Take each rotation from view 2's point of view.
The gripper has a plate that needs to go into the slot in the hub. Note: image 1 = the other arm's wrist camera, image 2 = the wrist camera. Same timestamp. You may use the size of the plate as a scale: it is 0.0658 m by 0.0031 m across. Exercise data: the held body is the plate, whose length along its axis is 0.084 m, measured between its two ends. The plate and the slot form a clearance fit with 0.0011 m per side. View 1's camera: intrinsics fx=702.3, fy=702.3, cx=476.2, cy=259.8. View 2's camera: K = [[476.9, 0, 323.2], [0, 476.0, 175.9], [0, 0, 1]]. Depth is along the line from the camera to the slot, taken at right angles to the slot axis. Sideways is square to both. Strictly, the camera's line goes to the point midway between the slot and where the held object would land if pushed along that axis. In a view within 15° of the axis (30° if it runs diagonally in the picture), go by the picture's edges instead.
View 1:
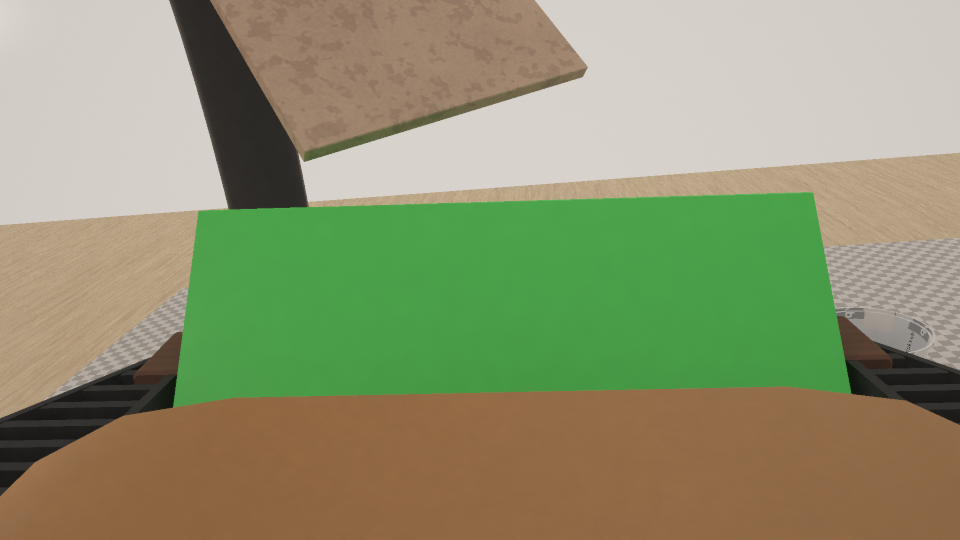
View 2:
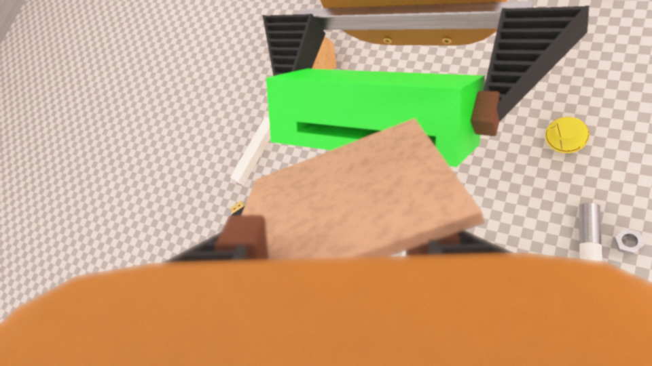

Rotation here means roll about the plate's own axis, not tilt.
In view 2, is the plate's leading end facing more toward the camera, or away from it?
Away

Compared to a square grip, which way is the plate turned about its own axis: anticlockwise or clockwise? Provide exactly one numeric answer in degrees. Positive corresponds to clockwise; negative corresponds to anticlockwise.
-20
